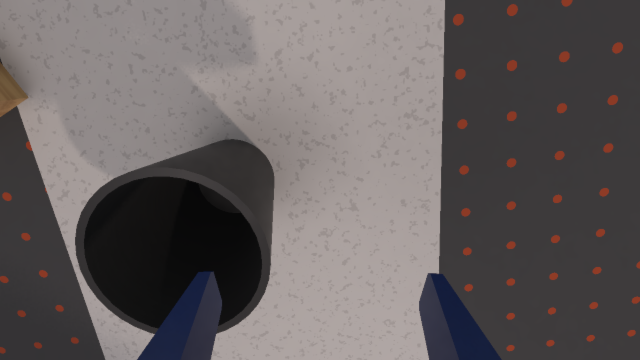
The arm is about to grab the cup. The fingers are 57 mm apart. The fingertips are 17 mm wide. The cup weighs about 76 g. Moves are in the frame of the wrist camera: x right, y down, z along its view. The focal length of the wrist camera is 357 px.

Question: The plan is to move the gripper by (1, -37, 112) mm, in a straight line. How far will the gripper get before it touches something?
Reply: About 43 mm
